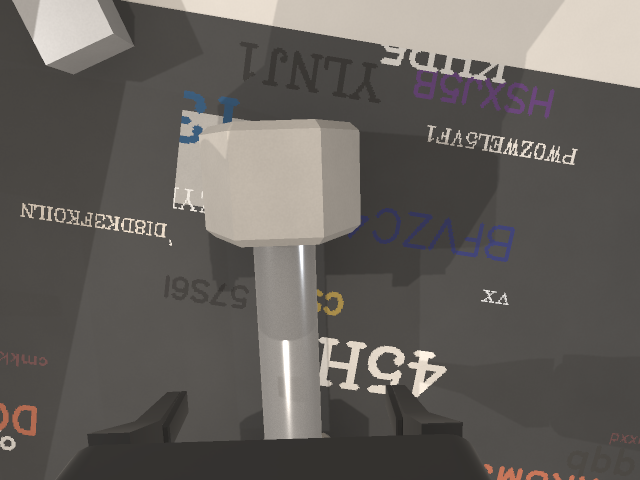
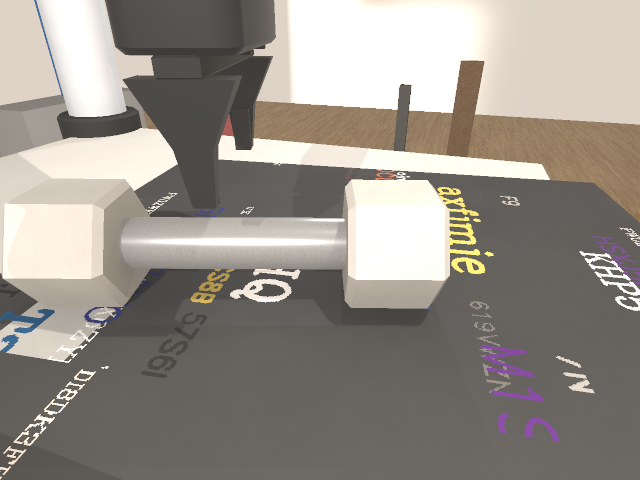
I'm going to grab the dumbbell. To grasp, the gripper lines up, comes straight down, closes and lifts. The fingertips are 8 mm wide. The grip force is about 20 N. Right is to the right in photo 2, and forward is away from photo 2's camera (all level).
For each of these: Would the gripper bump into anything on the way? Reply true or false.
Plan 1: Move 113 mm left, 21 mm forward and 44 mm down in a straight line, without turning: true
